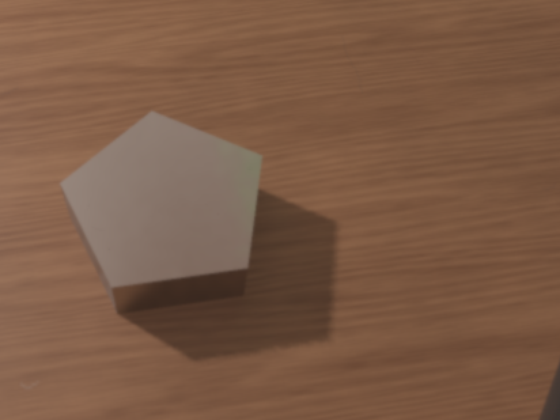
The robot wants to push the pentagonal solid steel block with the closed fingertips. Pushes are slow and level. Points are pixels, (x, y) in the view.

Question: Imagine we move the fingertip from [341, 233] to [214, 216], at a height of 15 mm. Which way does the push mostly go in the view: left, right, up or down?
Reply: left

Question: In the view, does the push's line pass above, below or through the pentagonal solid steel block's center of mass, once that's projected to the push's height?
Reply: Through it

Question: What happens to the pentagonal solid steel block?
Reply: It slides along with almost no turn.
